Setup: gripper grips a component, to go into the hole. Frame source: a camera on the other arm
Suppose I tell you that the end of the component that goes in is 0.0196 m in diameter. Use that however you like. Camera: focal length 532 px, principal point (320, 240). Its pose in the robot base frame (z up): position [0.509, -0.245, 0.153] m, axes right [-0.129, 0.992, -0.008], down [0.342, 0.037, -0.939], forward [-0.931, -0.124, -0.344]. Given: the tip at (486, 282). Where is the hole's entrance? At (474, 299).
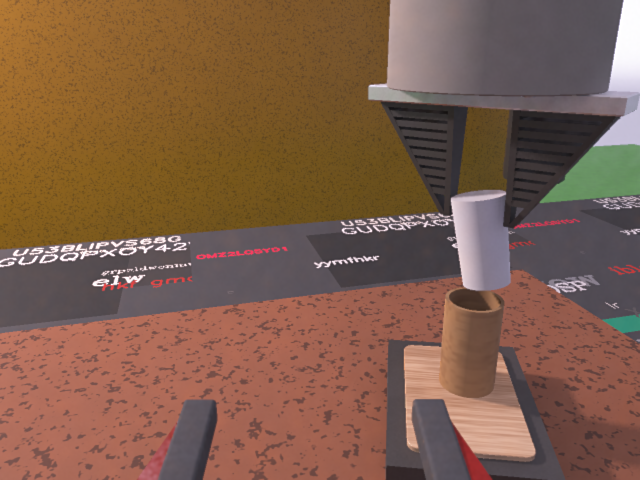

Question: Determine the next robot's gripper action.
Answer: Tilt the component's rear end 11° right and 3° to the near side, pivoting on its tip. Shift the component 3.9 mm left and 2.6 mm to the near side. Then guide it straight in.
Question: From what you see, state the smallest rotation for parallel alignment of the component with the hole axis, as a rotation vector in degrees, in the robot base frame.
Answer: [-10, 5, 0]
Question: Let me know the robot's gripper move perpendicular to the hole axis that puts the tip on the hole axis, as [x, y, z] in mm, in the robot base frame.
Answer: [1.9, -4.3, 0.0]
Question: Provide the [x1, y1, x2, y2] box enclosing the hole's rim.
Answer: [448, 288, 500, 310]
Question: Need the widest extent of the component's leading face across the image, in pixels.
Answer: 48 px
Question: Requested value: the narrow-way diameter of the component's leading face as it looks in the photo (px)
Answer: 16 px
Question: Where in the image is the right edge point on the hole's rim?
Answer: (500, 302)
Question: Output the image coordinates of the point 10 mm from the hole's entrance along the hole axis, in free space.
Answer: (476, 276)
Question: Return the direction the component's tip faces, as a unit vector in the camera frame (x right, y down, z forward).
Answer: [0.16, 0.96, 0.23]
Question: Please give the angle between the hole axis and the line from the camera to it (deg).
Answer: 65°
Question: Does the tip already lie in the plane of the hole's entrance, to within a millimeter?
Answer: No
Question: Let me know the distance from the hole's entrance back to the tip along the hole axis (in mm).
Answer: 6.8 mm
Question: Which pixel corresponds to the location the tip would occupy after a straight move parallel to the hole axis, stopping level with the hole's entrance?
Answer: (484, 297)
